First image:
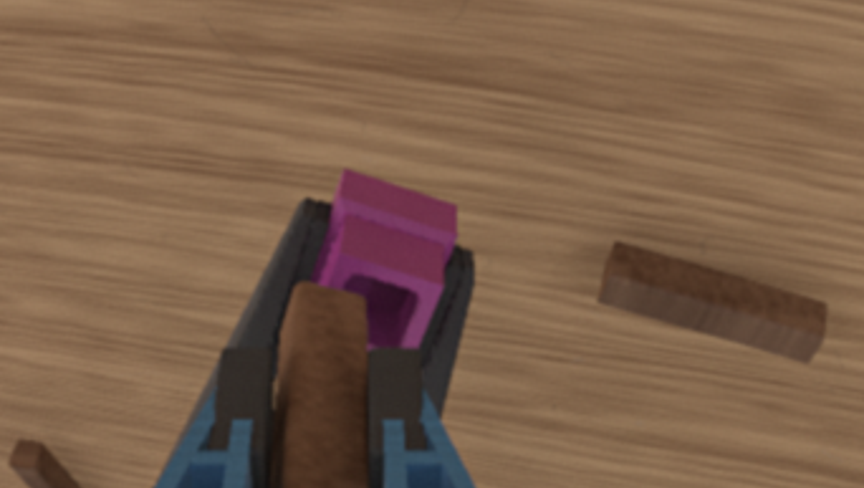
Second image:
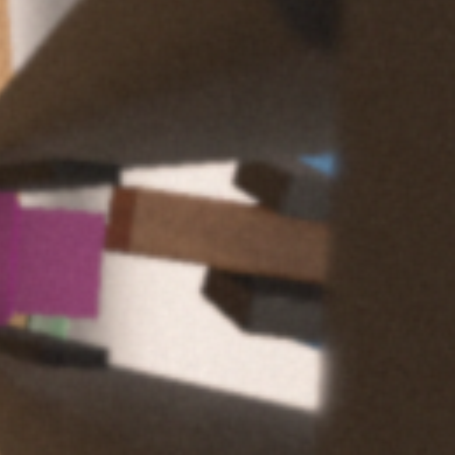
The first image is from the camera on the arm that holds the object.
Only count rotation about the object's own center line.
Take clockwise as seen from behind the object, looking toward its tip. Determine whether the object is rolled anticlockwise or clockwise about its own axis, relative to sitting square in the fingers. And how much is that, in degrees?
16° clockwise
